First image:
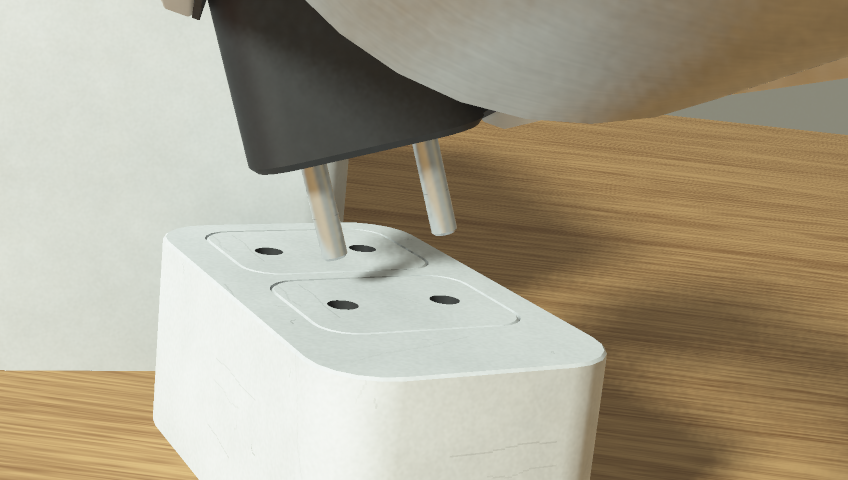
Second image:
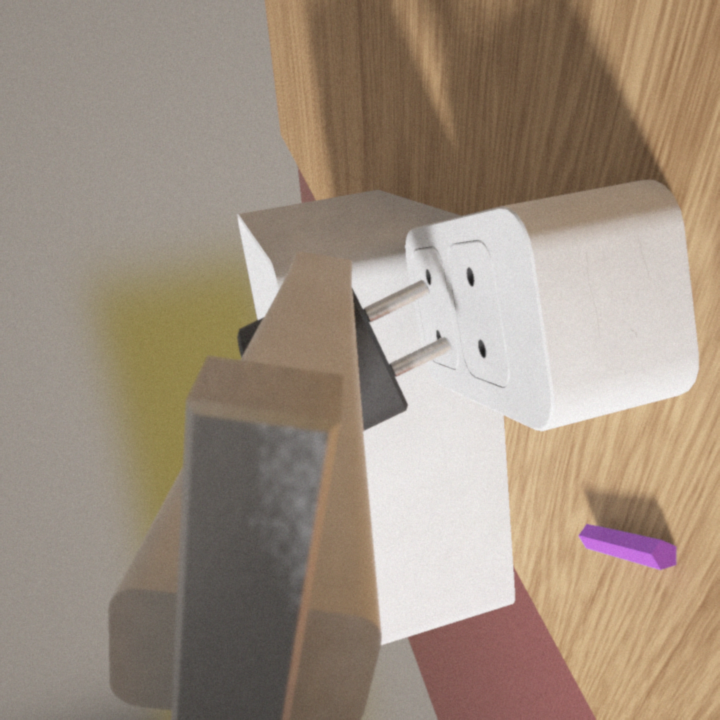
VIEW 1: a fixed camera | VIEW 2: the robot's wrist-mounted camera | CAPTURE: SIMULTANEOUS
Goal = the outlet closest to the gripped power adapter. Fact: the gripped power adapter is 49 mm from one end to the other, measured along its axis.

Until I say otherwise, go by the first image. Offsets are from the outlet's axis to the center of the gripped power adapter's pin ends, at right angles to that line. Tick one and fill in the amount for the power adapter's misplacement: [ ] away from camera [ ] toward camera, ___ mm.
Away from camera, 5.0 mm

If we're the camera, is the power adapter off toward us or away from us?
away from us

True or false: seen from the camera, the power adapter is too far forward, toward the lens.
False

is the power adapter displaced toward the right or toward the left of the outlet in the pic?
toward the left

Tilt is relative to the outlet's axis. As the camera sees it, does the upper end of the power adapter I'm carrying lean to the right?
No

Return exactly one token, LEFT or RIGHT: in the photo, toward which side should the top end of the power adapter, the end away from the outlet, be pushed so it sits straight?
RIGHT

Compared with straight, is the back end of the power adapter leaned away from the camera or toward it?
Away from the camera
